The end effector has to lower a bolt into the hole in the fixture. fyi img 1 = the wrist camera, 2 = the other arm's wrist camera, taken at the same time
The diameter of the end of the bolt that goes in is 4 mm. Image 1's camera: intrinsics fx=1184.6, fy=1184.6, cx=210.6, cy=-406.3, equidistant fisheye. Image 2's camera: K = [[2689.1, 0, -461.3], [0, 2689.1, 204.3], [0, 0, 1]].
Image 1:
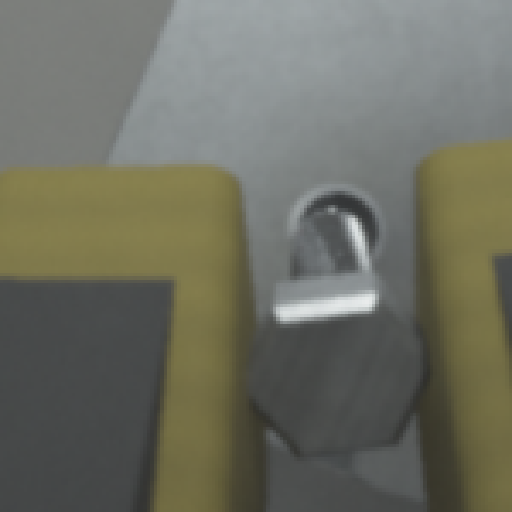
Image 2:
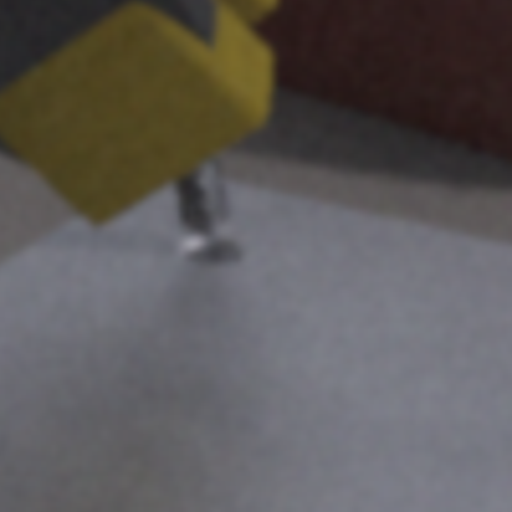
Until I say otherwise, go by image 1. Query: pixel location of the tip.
(330, 244)
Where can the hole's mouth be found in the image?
(336, 231)
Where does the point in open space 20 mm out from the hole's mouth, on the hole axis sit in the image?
(226, 267)
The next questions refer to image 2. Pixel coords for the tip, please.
(206, 224)
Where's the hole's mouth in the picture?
(212, 250)
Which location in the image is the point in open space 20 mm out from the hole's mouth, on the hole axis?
(220, 16)
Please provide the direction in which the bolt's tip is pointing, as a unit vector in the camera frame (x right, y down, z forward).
[0.29, 0.81, 0.50]
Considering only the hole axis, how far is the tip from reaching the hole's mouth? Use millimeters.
2 mm
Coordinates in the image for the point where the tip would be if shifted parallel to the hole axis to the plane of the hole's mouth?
(205, 251)
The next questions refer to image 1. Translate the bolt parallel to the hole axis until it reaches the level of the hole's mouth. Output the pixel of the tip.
(339, 240)
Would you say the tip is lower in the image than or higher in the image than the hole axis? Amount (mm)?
0 mm
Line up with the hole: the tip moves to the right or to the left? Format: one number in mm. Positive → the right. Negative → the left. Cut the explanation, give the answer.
0
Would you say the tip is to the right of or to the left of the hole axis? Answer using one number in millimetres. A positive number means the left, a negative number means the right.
0
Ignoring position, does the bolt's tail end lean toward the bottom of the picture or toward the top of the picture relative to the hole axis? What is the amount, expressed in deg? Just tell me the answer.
Down, 9.8 degrees
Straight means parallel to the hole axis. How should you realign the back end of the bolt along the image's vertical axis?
Tilt it up
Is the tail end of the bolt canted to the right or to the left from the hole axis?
Right
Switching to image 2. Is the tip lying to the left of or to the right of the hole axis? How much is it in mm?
Left, 1 mm
